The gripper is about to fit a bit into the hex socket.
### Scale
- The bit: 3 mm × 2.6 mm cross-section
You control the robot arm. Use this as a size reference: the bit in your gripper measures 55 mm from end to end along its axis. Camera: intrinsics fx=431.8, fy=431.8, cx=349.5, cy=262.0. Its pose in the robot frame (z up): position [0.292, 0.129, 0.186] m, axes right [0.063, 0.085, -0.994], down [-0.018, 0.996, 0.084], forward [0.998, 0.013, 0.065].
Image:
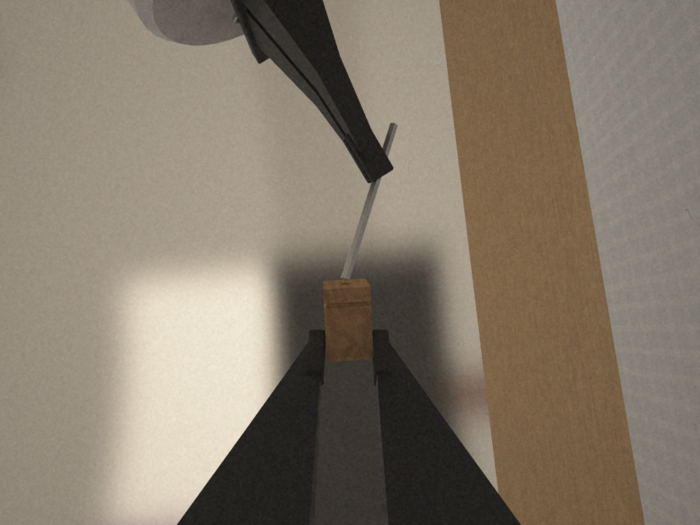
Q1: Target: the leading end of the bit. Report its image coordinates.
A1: (344, 279)
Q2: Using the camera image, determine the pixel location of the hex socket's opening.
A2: (345, 283)
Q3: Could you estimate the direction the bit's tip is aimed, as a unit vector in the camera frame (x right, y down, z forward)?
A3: [-0.29, 0.93, -0.22]
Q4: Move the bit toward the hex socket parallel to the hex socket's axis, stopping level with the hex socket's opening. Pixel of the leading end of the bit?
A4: (345, 288)
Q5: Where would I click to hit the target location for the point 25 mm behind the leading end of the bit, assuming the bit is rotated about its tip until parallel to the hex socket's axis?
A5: (341, 196)
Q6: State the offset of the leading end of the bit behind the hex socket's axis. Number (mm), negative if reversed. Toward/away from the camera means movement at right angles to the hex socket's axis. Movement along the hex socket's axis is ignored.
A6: -8.2
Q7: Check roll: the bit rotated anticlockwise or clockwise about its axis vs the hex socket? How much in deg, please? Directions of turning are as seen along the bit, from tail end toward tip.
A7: Can't tell exactly from this view: somewhere between 30 degrees clockwise and 17 degrees anticlockwise. A closer look or another angle would help.
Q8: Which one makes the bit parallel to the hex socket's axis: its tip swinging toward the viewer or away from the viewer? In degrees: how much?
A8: 21 degrees away
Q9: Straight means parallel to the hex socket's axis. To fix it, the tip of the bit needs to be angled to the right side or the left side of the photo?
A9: It needs to be angled to the right side.
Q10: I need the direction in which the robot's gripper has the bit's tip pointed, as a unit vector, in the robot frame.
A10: [-0.26, 0.90, 0.36]
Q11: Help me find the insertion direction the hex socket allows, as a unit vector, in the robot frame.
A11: [0.12, 0.99, 0.05]
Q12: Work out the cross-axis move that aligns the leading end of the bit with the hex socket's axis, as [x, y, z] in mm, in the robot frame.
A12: [8.1, -1.0, 0.5]
